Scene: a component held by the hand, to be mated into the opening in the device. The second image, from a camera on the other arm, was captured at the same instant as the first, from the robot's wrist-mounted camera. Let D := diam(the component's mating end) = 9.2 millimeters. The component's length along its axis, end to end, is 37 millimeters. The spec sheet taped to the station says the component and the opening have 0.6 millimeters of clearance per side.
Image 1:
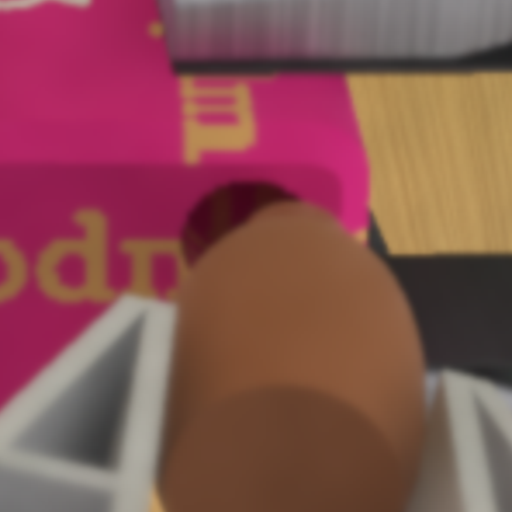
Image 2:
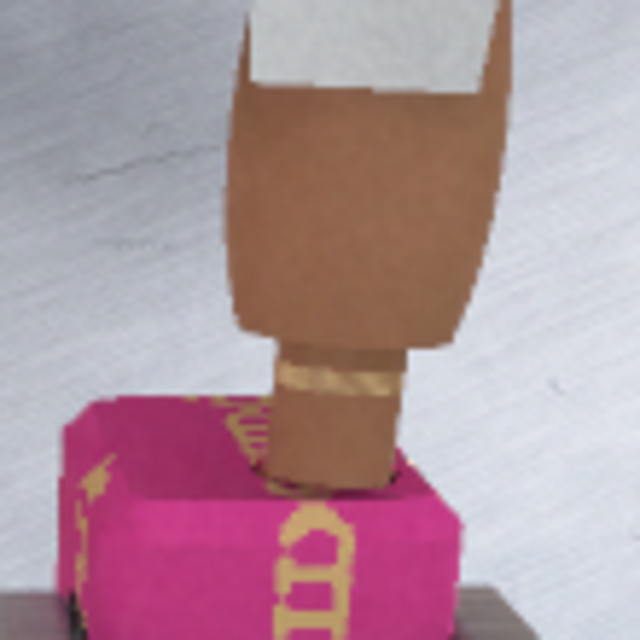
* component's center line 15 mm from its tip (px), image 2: [351, 267]
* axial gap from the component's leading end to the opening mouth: 0.6 mm
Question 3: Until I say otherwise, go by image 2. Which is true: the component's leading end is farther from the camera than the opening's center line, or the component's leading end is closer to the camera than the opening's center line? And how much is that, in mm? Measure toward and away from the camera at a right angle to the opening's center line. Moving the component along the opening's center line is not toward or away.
3.5 mm closer
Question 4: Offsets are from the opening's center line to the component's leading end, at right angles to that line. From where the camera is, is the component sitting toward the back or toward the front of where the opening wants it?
front
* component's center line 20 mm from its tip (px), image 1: [288, 370]
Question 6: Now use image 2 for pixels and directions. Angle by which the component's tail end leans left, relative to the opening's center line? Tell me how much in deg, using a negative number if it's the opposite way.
-2
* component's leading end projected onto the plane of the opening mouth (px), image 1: [293, 250]
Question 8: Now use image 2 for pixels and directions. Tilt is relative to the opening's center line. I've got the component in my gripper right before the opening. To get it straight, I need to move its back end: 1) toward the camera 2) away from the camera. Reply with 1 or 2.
1
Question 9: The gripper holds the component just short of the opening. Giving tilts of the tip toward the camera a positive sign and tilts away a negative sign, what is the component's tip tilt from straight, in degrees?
+6°
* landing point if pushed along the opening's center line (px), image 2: [326, 484]
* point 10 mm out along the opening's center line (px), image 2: [335, 337]
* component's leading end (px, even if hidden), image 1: [293, 254]
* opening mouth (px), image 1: [248, 243]
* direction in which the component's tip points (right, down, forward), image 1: [0.01, -0.39, 0.92]
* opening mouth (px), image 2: [324, 470]
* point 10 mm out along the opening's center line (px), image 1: [257, 304]
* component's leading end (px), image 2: [327, 475]
